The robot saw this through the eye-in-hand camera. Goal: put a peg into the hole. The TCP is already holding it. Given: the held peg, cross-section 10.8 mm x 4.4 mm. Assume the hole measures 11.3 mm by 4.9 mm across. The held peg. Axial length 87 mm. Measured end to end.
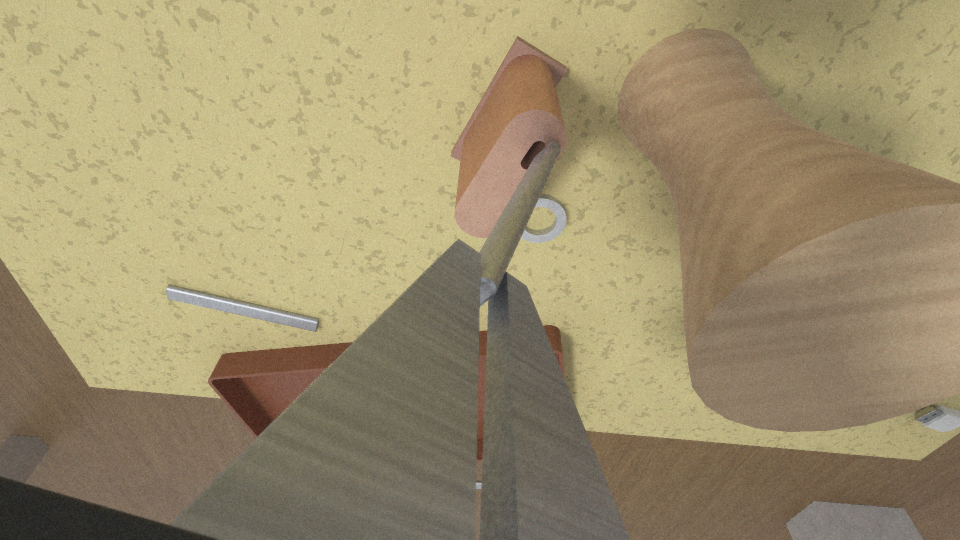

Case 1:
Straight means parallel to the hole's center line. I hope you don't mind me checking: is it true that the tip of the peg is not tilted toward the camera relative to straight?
Yes
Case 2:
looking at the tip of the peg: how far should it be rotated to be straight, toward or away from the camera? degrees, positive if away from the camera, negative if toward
-13°
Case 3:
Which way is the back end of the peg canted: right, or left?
It's canted left.
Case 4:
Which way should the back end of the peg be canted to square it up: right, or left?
It should be canted right.
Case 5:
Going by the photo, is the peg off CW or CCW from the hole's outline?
It's off 12° CW.
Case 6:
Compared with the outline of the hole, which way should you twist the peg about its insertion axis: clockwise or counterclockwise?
Twist it counterclockwise.
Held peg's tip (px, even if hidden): x=547, y=154
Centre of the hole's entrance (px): x=533, y=155
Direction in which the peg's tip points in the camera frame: [0.27, -0.50, 0.82]
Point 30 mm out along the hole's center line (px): x=539, y=206
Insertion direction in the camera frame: [0.03, -0.66, 0.75]
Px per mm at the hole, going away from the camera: 2.7
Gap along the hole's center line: 1.6 mm
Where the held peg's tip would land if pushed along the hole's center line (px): x=546, y=152
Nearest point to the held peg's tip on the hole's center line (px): x=533, y=158
